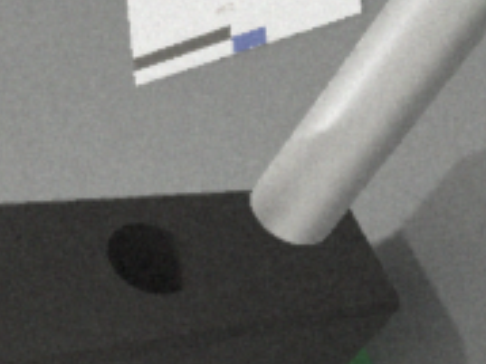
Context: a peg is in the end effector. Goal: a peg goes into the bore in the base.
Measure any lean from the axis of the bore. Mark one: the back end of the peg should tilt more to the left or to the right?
right
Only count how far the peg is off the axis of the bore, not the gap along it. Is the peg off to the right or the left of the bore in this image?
The right
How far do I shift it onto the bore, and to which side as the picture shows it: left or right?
13.4 mm to the left
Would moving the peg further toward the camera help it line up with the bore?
Yes
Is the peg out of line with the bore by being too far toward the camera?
No
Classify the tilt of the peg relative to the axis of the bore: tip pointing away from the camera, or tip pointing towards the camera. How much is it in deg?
Away, 1°
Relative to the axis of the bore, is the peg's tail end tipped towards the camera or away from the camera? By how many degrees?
Towards, 1°
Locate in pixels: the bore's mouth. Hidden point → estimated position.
[151, 258]
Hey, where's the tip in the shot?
[291, 210]
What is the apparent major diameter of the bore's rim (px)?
92 px
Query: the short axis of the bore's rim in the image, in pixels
65 px
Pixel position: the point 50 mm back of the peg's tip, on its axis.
[445, 7]
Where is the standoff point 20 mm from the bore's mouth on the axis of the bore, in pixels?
[207, 184]
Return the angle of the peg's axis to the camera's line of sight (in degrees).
49°
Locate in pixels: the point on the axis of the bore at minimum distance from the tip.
[203, 189]
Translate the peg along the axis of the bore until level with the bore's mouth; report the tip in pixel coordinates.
[238, 275]
